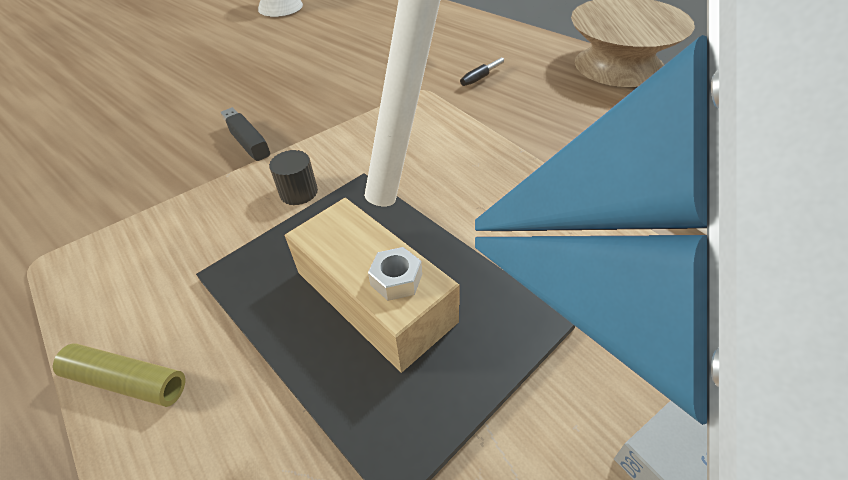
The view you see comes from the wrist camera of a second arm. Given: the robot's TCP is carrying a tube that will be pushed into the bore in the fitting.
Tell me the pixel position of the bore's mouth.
(394, 265)
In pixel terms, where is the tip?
(380, 197)
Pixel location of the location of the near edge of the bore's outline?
(396, 277)
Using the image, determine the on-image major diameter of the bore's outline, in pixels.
29 px
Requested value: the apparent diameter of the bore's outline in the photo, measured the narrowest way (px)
22 px
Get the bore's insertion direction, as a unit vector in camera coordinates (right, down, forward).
[0.04, 0.68, 0.73]
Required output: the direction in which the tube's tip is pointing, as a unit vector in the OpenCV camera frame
[-0.22, 0.77, 0.60]
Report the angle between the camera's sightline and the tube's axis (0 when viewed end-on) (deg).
57°
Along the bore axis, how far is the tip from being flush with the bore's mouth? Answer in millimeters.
32.7 mm
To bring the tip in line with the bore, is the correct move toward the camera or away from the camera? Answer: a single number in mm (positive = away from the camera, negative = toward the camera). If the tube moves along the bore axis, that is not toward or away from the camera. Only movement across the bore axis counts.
0.6
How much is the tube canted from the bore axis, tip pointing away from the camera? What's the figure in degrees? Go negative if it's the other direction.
-7
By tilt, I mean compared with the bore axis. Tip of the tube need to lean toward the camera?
No
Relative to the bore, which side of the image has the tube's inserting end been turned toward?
Left
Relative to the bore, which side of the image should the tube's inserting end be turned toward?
Right
